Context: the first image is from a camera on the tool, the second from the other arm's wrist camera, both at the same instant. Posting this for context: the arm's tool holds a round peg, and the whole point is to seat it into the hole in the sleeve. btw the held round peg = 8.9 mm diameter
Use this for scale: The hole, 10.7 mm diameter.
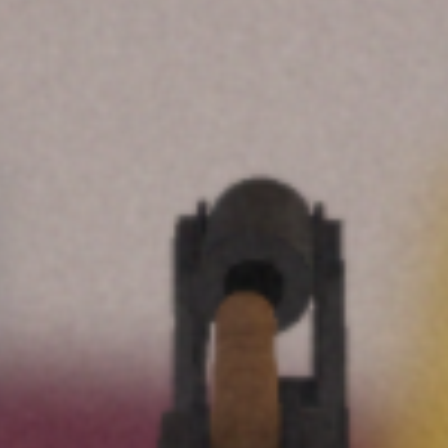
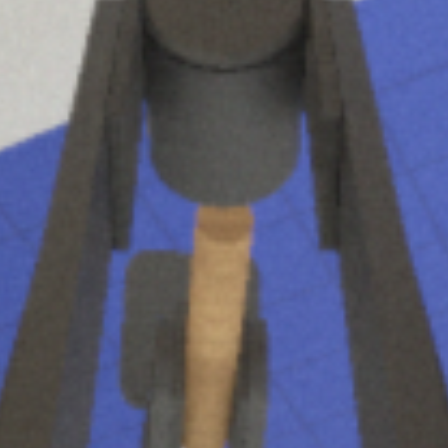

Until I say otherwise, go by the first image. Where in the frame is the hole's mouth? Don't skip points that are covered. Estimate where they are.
(254,287)
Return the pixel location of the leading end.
(245,318)
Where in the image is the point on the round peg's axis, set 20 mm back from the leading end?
(245,385)
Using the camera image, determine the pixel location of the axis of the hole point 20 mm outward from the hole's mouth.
(247,341)
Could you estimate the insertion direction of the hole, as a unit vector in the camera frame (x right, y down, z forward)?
[0.05, -0.37, 0.93]
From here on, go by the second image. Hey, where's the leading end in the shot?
(224,218)
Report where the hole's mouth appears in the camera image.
(224,145)
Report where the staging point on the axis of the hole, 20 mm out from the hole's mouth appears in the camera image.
(224,236)
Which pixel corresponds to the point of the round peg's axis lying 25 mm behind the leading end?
(215,312)
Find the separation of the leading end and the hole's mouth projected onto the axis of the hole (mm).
25.0 mm
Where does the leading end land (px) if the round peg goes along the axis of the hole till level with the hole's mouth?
(224,107)
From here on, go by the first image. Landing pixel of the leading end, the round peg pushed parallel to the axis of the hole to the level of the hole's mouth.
(253,251)
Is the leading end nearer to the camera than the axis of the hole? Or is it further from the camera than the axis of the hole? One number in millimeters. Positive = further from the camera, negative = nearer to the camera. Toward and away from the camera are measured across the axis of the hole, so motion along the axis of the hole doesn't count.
-6.6
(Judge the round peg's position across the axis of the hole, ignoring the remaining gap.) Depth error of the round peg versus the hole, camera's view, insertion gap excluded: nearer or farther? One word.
nearer
